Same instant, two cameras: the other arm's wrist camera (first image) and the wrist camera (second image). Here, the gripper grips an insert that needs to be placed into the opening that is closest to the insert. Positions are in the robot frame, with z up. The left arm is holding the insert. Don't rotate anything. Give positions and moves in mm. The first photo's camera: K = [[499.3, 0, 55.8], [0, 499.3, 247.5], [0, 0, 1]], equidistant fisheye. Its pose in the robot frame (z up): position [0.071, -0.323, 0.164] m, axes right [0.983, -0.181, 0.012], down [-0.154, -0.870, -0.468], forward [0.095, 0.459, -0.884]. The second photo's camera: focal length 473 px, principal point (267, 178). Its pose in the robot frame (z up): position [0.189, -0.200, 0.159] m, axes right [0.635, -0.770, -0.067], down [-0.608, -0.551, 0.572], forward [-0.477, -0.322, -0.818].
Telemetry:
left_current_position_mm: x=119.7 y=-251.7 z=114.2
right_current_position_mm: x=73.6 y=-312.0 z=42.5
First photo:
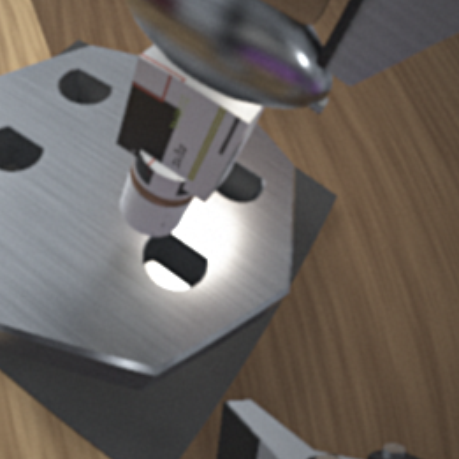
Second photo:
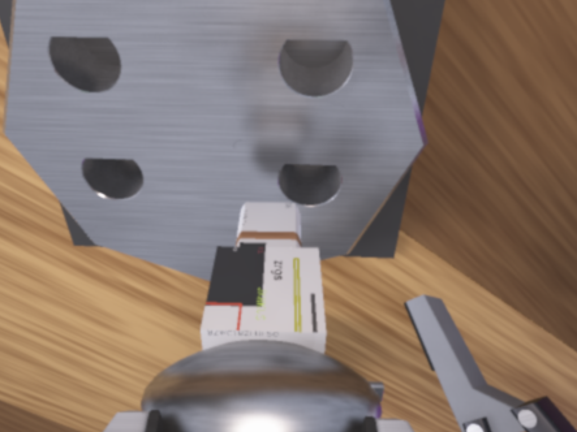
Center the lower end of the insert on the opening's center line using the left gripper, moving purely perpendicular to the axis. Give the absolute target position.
x=128.8 y=-260.1 z=114.2
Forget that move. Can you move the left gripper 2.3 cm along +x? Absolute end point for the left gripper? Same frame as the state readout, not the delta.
x=142.7 y=-251.7 z=114.2
